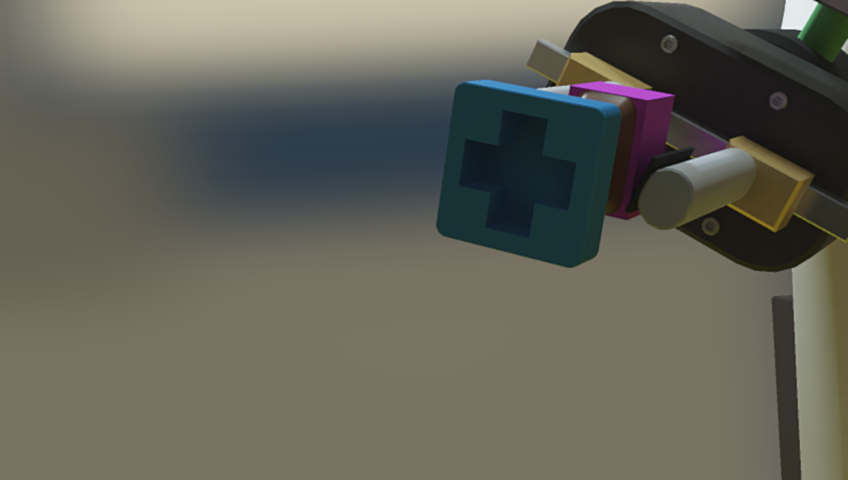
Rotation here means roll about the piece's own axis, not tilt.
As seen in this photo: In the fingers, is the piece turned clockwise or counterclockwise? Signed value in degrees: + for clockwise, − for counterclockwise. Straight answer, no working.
-17
